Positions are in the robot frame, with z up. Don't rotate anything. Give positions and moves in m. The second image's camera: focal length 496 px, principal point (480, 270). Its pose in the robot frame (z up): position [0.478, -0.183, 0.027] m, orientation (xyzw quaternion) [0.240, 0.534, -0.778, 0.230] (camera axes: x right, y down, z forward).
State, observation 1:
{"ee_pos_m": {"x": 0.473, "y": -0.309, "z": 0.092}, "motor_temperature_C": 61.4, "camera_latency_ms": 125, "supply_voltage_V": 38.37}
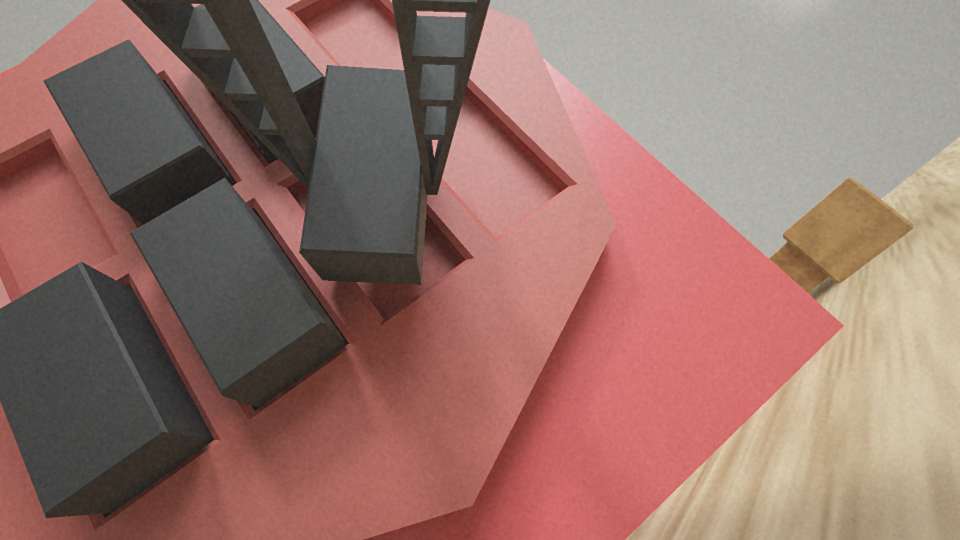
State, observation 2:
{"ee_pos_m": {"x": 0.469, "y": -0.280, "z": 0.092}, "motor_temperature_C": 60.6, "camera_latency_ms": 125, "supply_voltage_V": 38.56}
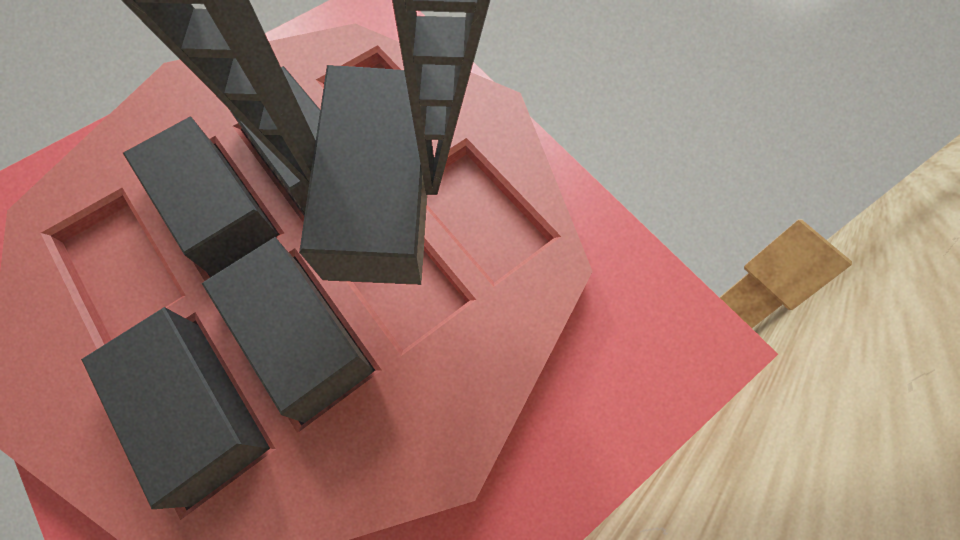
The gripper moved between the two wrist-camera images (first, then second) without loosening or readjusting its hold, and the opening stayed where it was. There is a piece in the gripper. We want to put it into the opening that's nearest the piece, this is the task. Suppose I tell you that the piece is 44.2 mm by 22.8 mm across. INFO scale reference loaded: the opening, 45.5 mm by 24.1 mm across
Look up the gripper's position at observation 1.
{"x": 0.473, "y": -0.309, "z": 0.092}
